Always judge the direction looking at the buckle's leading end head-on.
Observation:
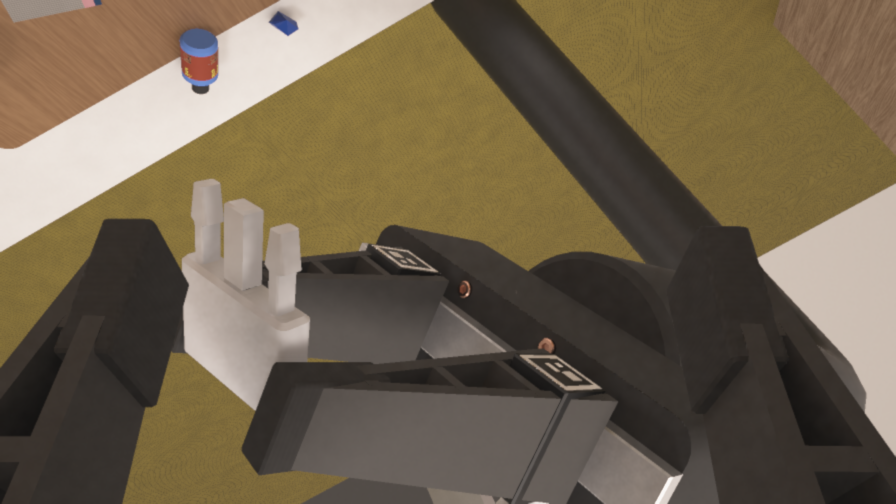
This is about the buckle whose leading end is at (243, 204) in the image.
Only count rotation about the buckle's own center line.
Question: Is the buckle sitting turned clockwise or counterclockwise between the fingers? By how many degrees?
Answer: counterclockwise, 10°

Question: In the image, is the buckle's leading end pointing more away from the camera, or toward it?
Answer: toward

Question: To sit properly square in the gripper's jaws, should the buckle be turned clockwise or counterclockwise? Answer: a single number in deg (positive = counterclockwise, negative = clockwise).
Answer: -10
